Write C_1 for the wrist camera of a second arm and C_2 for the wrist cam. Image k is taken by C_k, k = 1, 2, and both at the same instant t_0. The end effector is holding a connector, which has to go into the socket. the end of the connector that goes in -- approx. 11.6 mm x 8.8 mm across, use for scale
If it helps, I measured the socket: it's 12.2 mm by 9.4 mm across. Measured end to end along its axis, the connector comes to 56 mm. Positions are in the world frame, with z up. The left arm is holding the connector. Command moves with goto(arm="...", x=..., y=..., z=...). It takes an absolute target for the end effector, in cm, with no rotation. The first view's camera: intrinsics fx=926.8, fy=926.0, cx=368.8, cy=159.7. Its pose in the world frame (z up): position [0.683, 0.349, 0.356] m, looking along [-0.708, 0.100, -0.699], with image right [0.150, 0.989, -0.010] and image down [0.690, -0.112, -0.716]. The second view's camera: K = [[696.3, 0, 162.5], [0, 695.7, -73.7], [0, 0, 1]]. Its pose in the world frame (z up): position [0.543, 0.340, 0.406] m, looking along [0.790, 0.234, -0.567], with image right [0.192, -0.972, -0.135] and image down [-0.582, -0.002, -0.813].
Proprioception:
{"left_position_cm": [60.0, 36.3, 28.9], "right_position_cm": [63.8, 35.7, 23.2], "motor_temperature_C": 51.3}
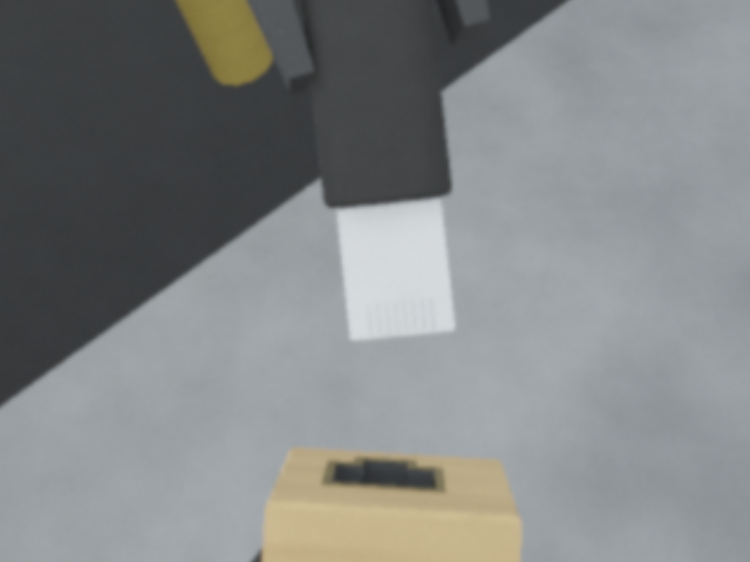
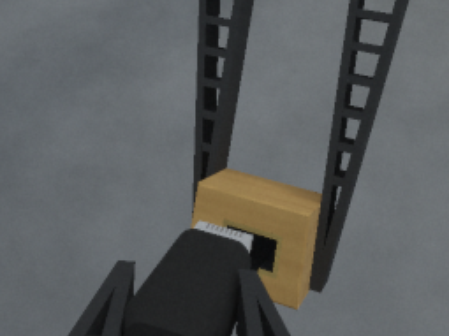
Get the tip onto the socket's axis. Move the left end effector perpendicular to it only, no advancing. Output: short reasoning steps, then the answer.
Now at [60.0, 36.3, 28.9]
Move by [-0.4, -0.1, -0.4]
x: 60.0 - 0.4 = 59.6
y: 36.3 - 0.1 = 36.2
z: 28.9 - 0.4 = 28.5
Answer: goto(arm="left", x=59.6, y=36.2, z=28.5)
